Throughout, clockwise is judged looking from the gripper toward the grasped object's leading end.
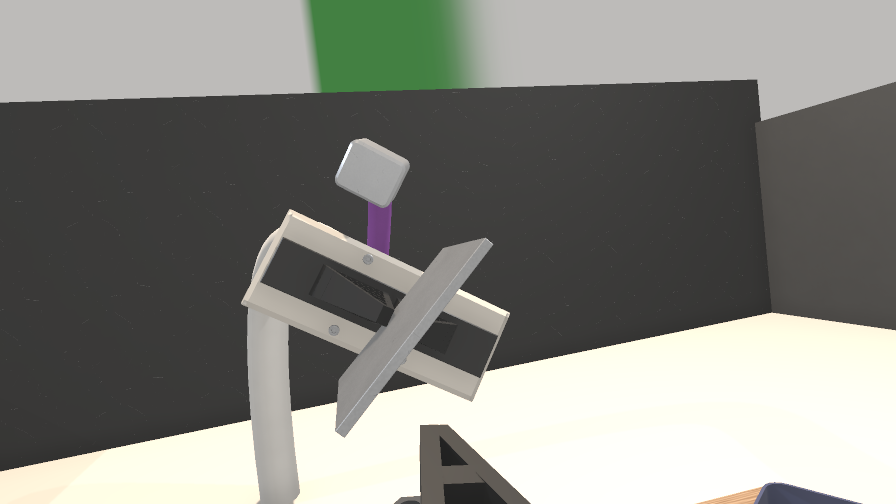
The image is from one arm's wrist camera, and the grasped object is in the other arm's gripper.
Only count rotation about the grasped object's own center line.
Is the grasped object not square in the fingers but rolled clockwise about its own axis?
no

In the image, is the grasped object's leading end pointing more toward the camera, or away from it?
toward

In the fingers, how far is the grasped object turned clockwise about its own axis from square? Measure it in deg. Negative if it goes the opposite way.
-14
